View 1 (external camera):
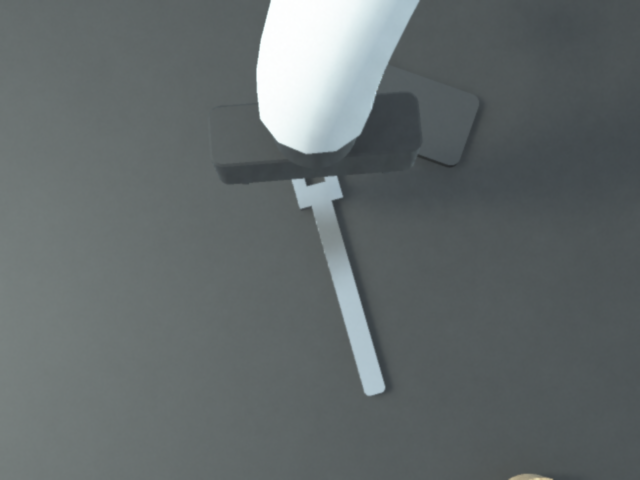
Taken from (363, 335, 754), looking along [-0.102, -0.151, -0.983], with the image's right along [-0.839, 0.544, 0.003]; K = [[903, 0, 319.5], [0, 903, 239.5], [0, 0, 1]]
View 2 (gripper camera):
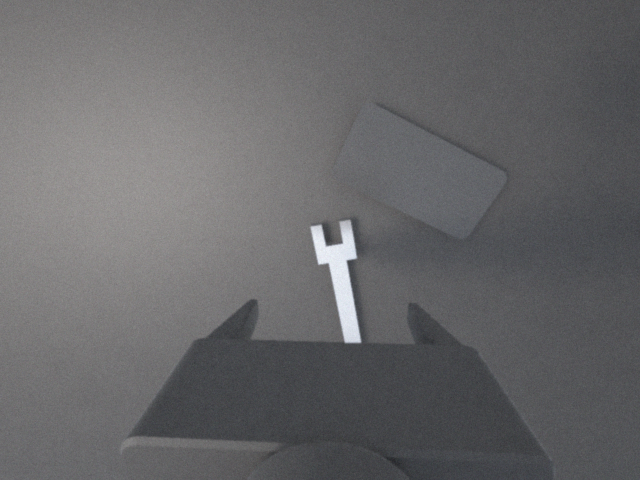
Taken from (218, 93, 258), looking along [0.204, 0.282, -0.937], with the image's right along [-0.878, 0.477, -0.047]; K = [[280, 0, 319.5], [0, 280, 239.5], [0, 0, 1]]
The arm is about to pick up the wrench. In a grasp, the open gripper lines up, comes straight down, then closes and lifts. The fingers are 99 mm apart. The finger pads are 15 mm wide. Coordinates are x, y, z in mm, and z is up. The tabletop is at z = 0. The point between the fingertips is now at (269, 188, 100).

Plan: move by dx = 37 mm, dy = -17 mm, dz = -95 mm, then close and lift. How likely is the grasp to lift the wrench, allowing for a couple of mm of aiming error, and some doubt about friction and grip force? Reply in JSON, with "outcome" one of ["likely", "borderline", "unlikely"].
{"outcome": "unlikely"}
